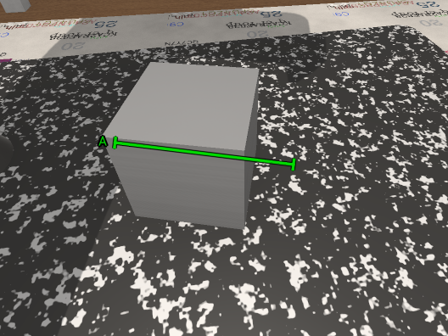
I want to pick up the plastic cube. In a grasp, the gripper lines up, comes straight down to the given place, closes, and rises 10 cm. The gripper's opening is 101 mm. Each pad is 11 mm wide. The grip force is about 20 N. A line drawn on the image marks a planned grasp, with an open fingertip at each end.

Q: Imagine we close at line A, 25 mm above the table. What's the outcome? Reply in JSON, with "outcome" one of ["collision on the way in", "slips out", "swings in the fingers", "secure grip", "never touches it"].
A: {"outcome": "secure grip"}
